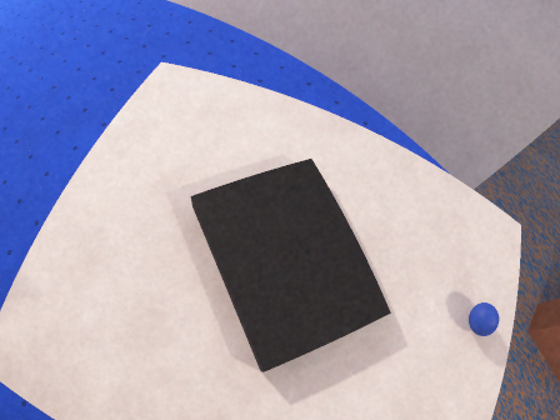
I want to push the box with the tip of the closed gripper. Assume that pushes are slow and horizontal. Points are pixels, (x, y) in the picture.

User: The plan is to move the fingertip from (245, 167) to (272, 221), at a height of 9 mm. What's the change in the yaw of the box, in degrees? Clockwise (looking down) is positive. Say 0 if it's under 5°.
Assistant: 0

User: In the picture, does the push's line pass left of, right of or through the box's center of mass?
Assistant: Through it

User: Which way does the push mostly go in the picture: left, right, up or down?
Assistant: down
